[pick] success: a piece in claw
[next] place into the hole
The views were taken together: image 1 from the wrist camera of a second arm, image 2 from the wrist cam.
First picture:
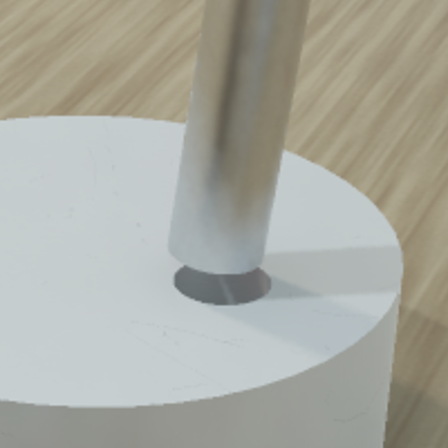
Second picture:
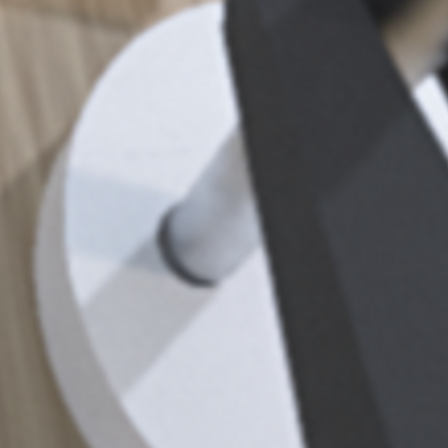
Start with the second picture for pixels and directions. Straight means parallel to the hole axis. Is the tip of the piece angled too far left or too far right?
Too far right
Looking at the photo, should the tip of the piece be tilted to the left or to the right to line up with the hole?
To the left.
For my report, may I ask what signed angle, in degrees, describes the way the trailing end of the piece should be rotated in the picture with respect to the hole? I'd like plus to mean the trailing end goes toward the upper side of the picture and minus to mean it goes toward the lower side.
+3°
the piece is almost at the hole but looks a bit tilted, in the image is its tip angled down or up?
its tip is angled up.
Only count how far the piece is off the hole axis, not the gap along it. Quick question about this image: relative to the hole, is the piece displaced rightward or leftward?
It's displaced rightward.
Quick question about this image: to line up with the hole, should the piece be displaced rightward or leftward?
It should be displaced leftward.
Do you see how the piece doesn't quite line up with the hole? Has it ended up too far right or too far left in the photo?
It's ended up too far right.
